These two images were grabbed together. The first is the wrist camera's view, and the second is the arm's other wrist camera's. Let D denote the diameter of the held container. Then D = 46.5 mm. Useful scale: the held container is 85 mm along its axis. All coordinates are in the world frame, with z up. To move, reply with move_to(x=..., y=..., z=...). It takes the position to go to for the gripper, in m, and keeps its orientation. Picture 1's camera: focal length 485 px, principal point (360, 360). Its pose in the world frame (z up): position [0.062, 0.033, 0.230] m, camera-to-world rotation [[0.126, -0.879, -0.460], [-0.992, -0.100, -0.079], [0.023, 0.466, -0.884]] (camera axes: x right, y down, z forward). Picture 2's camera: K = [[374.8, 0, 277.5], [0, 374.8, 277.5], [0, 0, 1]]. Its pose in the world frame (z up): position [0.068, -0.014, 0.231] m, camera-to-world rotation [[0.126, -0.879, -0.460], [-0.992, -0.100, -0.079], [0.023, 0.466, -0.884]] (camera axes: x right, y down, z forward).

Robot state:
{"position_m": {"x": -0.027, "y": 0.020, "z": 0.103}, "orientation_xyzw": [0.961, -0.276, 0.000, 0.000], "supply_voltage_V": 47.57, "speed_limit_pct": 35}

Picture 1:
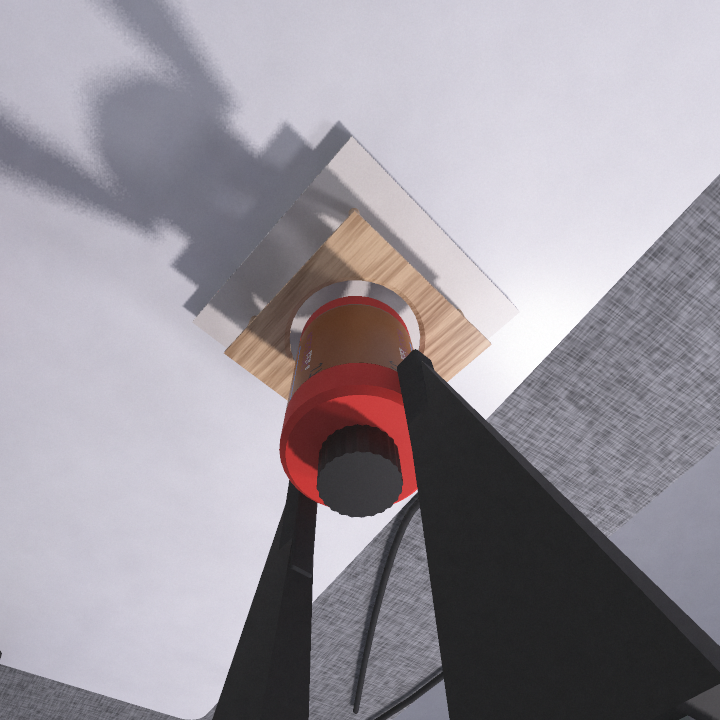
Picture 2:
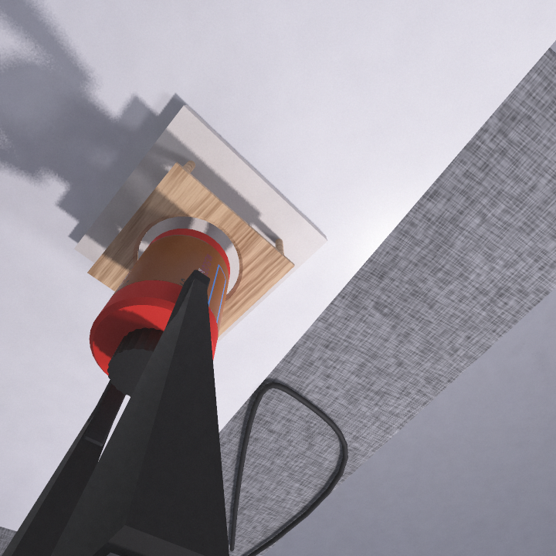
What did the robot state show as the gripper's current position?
{"x": -0.027, "y": 0.020, "z": 0.103}

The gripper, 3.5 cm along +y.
move_to(x=-0.027, y=0.055, z=0.103)

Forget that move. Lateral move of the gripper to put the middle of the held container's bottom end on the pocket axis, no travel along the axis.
move_to(x=-0.027, y=0.020, z=0.103)
